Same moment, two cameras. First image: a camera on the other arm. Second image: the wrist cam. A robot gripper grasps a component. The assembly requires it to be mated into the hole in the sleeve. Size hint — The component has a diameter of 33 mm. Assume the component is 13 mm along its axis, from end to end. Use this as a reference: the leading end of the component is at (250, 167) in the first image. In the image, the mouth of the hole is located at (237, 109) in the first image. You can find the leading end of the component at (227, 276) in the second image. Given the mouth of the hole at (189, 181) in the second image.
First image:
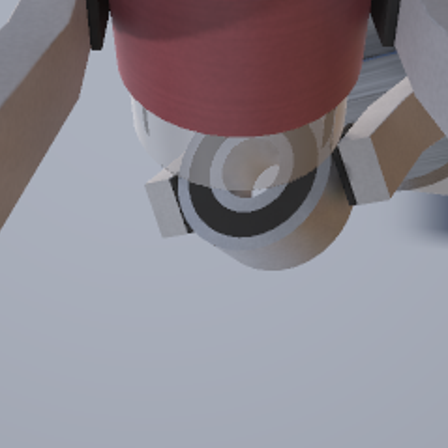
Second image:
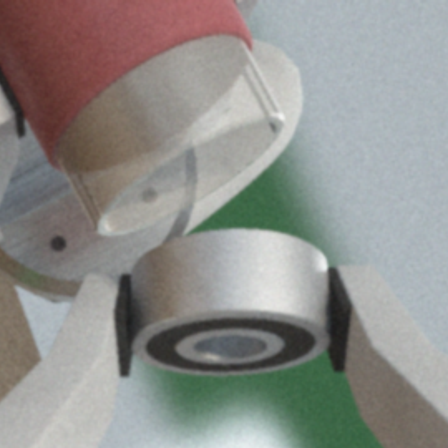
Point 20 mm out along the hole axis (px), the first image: (237, 182)
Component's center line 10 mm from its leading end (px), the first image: (273, 186)
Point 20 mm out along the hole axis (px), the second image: (244, 282)
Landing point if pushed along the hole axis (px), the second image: (177, 184)
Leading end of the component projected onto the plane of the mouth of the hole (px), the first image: (251, 102)
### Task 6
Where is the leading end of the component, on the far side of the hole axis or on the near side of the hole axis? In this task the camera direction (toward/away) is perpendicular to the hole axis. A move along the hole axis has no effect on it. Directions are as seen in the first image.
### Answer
Far side
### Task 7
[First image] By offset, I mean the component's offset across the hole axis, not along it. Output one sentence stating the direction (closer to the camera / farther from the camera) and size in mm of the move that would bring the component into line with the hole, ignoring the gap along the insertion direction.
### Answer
Move it 2.0 mm closer to the camera.
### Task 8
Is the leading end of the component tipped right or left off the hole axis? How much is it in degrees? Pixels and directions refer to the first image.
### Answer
28 degrees left
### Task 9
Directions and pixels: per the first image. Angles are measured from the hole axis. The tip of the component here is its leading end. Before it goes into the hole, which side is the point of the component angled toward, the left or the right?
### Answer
It's angled toward the left.
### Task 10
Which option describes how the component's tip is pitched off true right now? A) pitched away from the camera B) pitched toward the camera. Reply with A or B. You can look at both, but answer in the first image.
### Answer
B
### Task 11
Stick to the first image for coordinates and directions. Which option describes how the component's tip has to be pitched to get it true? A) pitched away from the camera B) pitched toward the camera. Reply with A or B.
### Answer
A
